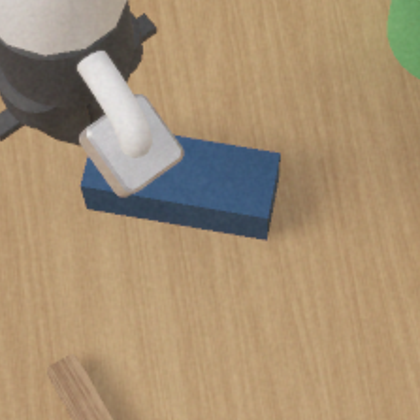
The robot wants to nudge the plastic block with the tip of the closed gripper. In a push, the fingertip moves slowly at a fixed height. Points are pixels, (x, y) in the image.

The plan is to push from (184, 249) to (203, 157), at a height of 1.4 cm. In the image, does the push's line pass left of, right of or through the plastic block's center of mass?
Right of it

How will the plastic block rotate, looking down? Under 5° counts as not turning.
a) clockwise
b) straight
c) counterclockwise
c
